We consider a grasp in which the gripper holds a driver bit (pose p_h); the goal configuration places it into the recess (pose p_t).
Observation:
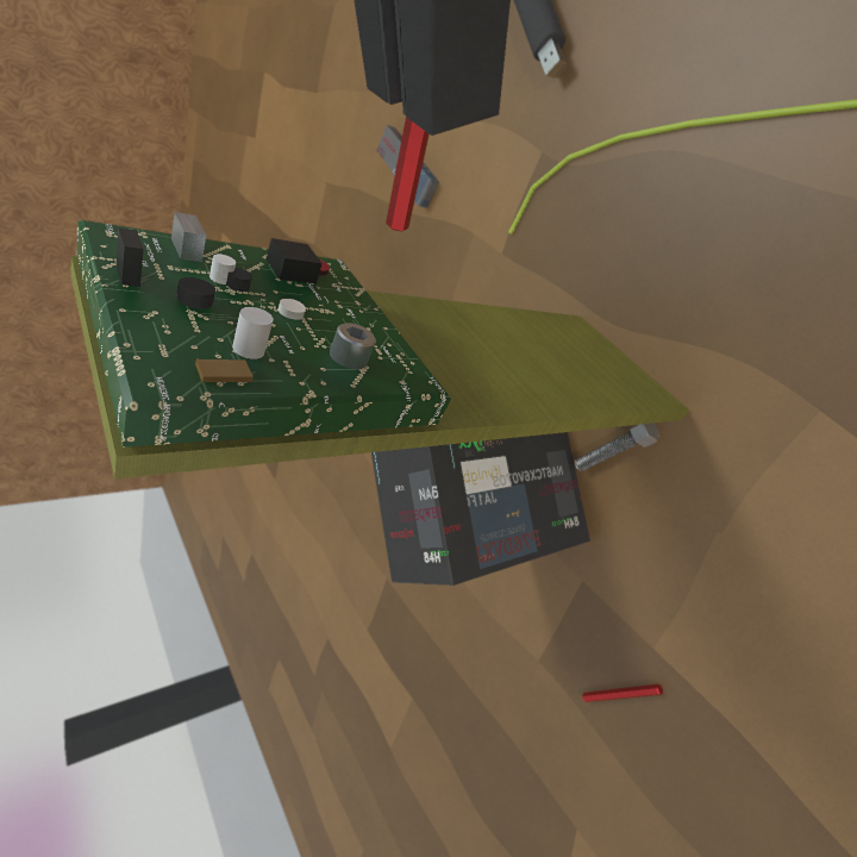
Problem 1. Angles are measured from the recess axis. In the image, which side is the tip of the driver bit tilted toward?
Right
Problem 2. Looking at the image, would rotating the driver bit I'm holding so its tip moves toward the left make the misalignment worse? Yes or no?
No
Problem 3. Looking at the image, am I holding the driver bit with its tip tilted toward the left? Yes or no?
No
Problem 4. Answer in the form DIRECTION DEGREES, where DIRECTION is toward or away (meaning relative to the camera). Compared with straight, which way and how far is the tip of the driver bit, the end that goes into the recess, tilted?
away 6
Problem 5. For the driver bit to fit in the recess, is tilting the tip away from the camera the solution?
No
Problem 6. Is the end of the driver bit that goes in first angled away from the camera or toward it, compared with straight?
away
